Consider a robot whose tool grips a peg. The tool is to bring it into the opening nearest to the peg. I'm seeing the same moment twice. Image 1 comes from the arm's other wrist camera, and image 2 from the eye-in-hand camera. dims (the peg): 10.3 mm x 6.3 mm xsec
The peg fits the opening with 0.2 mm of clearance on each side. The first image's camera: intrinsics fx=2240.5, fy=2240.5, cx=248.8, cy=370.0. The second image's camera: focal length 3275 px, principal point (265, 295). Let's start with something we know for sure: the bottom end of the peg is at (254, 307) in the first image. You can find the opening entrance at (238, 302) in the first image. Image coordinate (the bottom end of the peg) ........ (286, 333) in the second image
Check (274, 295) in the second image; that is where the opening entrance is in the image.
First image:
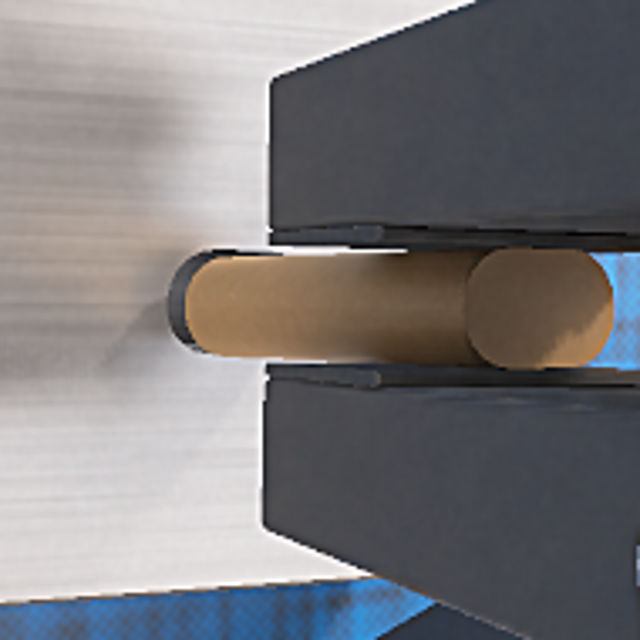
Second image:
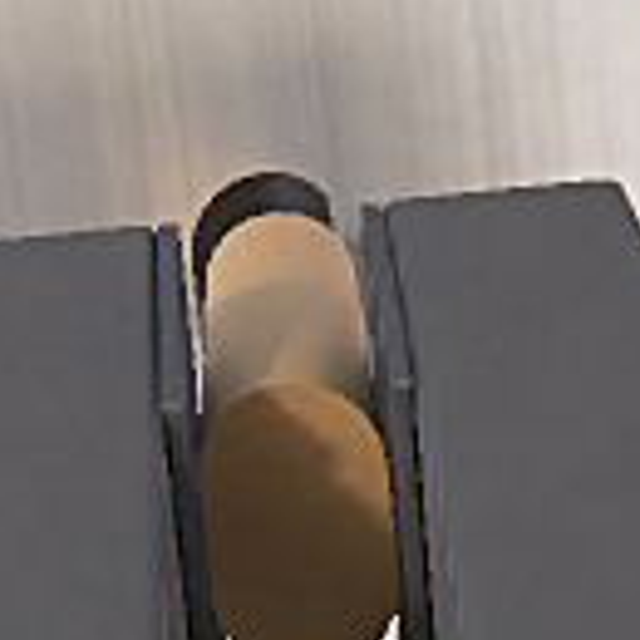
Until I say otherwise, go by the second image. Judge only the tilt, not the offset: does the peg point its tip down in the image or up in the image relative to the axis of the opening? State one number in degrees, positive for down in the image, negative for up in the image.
0

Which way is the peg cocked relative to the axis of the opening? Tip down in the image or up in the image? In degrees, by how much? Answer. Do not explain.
0 deg

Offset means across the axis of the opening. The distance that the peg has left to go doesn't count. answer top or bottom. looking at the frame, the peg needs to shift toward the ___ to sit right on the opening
top

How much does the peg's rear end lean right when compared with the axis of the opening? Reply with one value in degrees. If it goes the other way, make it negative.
-7

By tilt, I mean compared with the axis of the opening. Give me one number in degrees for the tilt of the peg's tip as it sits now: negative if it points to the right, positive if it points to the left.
-7°
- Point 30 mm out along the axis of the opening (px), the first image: (530, 371)
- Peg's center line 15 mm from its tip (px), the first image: (393, 307)
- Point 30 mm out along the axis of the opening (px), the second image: (395, 485)
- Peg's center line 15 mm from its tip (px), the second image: (292, 427)
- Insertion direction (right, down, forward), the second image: [-0.13, -0.21, 0.97]
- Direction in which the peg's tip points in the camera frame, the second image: [-0.01, -0.22, 0.97]
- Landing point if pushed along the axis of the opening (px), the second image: (275, 315)
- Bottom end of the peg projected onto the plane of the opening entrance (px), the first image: (227, 300)
